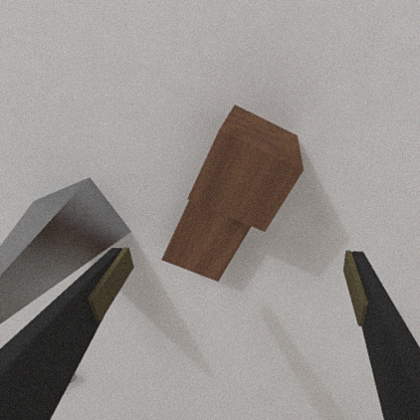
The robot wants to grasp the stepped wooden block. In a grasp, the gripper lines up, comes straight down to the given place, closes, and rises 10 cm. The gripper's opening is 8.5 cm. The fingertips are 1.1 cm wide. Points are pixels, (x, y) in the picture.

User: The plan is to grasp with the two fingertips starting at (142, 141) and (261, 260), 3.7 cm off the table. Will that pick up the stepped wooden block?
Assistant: No.
